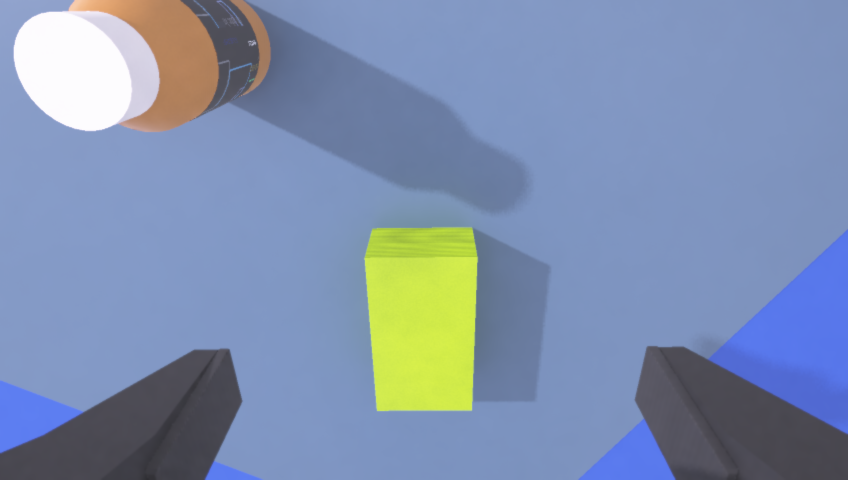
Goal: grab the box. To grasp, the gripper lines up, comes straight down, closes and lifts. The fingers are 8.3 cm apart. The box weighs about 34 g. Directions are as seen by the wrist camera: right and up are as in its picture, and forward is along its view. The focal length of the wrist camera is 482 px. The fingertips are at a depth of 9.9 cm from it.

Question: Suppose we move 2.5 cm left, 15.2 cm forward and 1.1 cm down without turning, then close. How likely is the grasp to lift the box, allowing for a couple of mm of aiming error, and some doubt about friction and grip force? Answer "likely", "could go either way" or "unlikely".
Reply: unlikely
